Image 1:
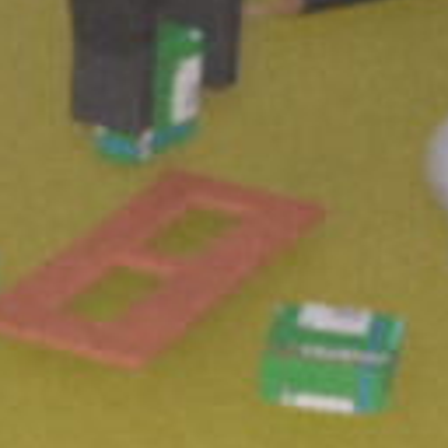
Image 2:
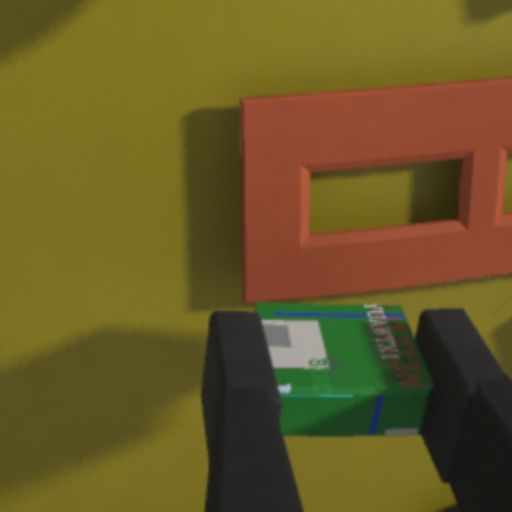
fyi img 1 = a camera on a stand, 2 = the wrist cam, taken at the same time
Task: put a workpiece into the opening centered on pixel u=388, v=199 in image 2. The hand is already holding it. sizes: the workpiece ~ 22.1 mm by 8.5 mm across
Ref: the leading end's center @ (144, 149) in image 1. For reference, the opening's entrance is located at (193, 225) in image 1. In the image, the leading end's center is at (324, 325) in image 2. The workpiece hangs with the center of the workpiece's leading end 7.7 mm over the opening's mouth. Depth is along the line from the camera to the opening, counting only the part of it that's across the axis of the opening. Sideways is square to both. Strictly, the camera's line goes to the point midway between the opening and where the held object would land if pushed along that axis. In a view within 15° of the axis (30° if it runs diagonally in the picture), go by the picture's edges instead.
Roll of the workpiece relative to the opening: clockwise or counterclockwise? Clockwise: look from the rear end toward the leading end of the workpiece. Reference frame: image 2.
Clockwise

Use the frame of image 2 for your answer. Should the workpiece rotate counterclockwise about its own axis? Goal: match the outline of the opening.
Yes

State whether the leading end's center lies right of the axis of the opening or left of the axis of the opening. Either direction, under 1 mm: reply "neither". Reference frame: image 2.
Left

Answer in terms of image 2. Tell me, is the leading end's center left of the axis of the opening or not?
Yes

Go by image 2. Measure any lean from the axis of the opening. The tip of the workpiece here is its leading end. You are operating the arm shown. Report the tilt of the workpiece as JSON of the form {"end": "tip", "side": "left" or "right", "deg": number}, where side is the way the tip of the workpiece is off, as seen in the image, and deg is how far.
{"end": "tip", "side": "right", "deg": 3}

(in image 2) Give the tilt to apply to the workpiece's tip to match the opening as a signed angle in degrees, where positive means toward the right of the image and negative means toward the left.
-3°

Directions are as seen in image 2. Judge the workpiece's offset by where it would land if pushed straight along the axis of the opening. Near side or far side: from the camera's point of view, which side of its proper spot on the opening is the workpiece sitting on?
Far side

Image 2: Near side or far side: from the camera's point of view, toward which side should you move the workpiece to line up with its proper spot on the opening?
Near side
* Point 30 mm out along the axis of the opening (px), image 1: (201, 79)
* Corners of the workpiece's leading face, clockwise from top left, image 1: (100, 158), (159, 131), (188, 139), (130, 167)
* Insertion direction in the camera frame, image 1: [-0.09, 0.91, 0.41]
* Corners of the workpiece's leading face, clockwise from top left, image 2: (260, 304), (393, 306), (385, 344), (254, 342)
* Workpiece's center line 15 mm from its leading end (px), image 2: (339, 382)
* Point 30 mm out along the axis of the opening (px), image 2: (449, 295)
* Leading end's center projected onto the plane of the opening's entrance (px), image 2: (315, 300)
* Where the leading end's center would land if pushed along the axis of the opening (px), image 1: (143, 185)

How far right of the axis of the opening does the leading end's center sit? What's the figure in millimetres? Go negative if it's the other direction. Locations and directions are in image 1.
-10.0

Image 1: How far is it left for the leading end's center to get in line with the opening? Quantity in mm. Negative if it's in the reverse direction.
-10.0
